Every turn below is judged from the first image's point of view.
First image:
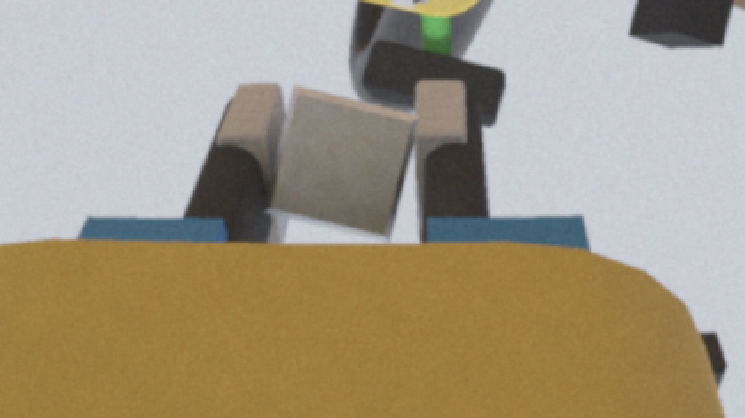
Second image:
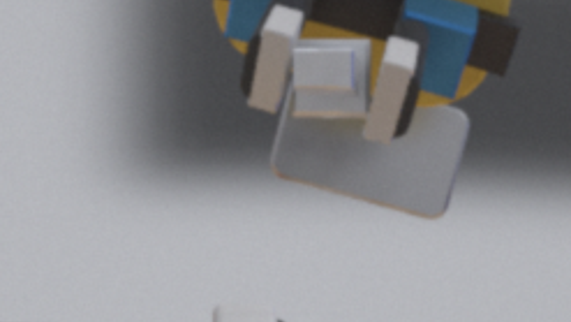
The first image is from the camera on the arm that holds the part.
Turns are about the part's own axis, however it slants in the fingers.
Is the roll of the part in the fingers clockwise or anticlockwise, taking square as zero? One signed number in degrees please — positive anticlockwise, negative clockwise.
-14.7
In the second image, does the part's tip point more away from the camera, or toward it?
Toward
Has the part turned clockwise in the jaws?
Yes
